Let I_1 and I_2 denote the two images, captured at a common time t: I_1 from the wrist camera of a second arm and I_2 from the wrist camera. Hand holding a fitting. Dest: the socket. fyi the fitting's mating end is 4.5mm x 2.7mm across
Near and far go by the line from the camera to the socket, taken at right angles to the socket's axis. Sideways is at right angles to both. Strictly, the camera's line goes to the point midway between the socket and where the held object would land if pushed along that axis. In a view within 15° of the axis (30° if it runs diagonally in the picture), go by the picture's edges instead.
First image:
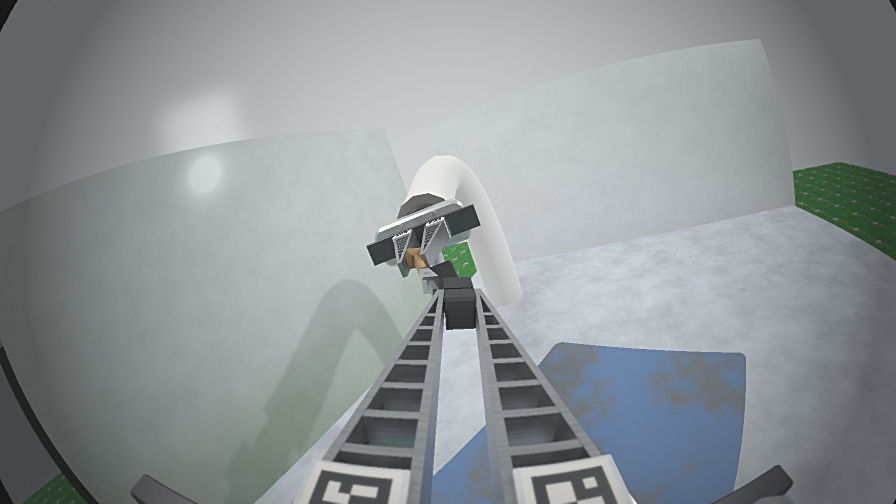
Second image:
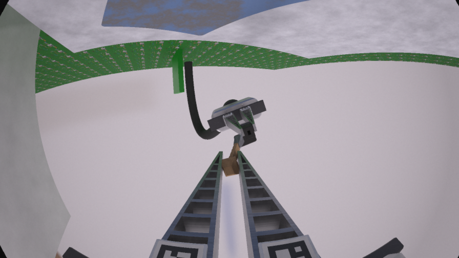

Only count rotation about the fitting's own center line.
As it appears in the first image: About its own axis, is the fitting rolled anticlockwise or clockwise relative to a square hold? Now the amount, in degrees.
Clockwise, 18.8°
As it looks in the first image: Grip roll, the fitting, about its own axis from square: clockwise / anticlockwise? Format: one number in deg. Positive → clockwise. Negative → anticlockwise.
18.8
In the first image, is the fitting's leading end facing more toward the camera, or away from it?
Toward
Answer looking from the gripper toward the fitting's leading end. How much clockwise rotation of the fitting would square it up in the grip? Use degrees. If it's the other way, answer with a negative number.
18.8
